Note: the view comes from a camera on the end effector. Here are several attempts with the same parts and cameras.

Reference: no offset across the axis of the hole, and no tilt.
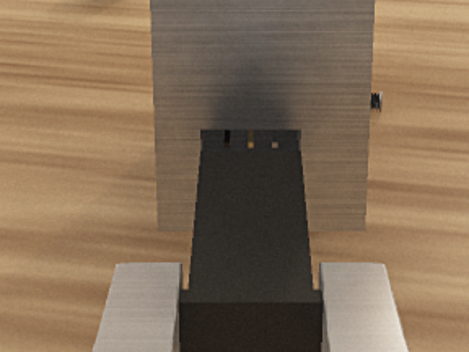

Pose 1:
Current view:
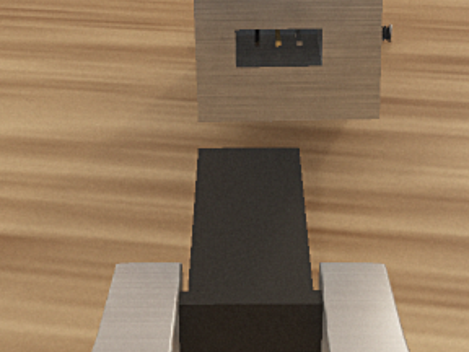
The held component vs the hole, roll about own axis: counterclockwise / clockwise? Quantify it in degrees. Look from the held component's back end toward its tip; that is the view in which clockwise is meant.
1 degree clockwise

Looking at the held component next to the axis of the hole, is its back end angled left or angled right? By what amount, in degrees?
0 degrees

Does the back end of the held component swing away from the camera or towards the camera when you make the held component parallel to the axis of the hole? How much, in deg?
1 degree towards

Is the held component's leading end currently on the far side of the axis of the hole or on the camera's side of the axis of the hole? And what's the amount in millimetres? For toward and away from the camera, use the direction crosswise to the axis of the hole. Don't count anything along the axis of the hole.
3.5 mm to the far side

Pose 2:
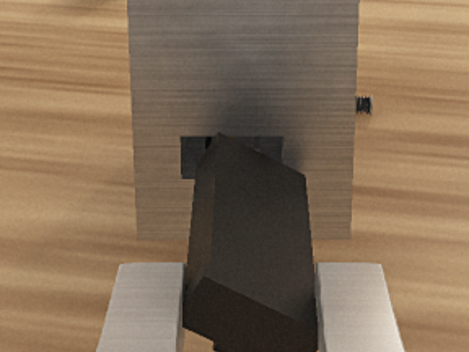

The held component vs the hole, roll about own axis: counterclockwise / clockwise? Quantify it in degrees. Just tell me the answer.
30 degrees clockwise

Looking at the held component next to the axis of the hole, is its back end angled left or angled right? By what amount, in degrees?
0 degrees

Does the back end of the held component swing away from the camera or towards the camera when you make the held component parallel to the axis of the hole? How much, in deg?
0 degrees

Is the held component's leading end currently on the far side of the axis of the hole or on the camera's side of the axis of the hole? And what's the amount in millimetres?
1.1 mm to the far side

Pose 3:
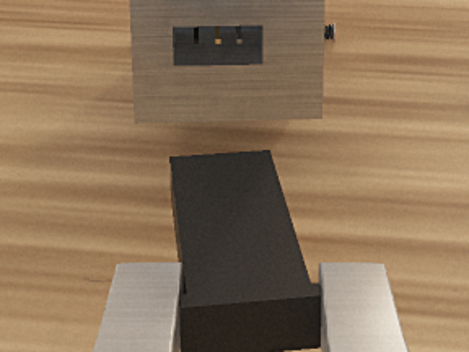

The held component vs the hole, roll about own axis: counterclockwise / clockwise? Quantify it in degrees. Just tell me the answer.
0 degrees

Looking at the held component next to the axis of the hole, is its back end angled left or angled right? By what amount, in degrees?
5 degrees right

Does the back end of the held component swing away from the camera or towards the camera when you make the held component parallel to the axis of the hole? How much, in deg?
0 degrees

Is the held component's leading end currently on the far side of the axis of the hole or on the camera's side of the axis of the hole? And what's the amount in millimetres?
6.9 mm to the far side

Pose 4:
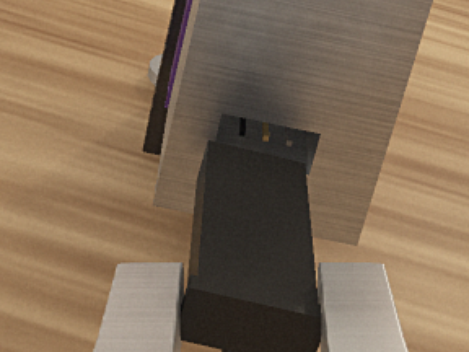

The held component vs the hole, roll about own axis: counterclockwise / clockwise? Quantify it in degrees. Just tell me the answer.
2 degrees clockwise

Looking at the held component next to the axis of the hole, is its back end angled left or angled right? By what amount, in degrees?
0 degrees

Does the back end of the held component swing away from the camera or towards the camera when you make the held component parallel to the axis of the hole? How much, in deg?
0 degrees

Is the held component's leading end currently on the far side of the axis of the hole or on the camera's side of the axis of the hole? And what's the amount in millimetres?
1.5 mm to the far side
